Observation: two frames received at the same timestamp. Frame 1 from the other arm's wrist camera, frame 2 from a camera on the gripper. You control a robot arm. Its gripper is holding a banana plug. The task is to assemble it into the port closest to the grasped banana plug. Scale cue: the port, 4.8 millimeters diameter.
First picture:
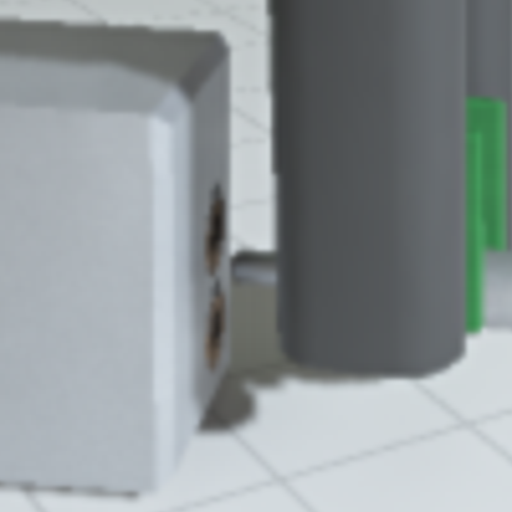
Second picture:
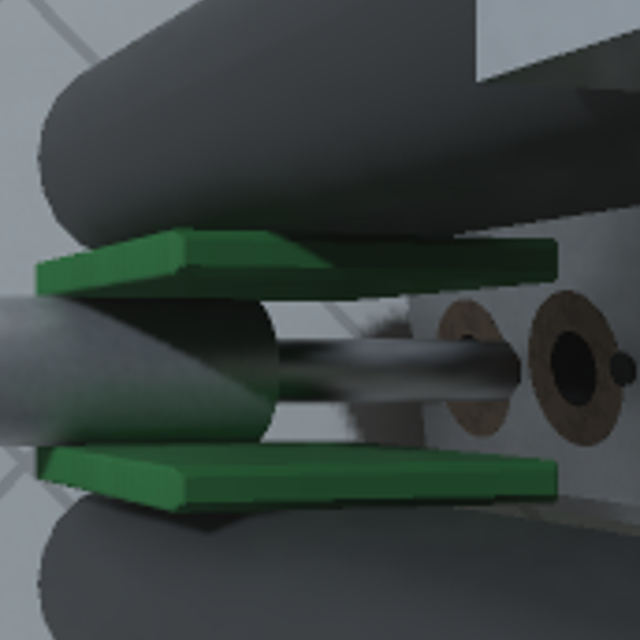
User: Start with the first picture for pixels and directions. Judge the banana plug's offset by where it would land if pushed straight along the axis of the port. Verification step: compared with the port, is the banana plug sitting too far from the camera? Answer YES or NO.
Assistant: YES
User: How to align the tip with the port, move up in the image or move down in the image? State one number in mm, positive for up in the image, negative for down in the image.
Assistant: 3
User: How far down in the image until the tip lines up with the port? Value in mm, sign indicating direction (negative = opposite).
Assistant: -3
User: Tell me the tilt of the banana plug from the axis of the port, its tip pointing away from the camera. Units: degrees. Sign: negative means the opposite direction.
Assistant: 8
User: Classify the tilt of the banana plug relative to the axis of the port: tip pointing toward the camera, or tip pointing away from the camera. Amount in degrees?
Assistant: away, 8°
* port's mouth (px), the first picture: (215, 233)
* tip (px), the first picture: (233, 265)
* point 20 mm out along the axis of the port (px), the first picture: (386, 244)
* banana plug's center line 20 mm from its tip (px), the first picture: (399, 280)
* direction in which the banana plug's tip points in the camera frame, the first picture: [-0.98, -0.05, 0.21]
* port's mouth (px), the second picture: (574, 368)
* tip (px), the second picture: (508, 371)
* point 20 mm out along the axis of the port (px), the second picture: (274, 416)
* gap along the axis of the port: 2 mm
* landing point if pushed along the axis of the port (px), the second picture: (539, 366)
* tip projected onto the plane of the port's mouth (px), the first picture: (215, 263)
